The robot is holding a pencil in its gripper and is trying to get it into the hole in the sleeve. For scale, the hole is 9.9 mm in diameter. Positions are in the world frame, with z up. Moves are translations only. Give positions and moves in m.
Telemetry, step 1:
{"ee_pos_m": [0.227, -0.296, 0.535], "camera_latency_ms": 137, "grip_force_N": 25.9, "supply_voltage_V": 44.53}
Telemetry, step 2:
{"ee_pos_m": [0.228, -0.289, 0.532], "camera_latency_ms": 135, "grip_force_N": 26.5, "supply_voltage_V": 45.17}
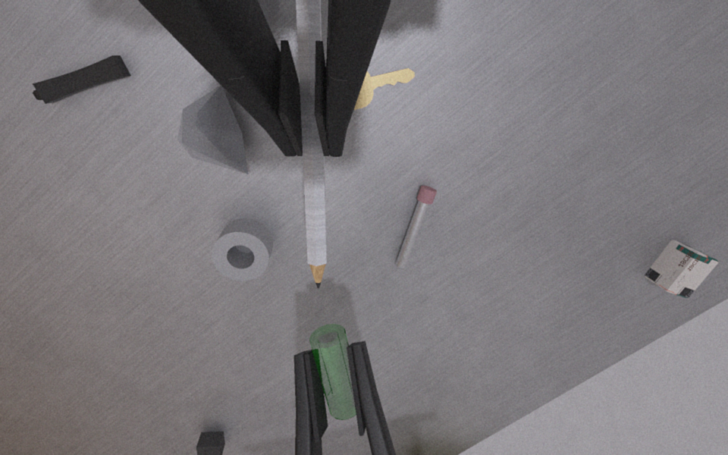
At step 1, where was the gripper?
[0.227, -0.296, 0.535]
